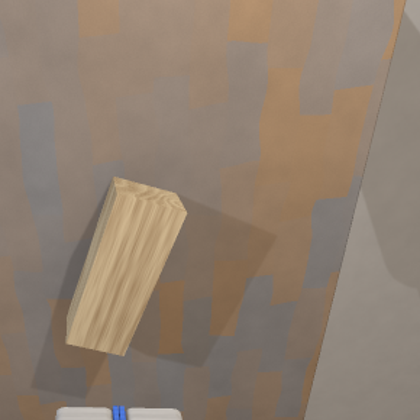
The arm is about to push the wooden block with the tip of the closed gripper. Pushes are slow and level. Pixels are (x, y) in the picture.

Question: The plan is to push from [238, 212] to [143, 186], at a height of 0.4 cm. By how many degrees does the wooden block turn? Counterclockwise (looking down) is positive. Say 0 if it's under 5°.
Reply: 25
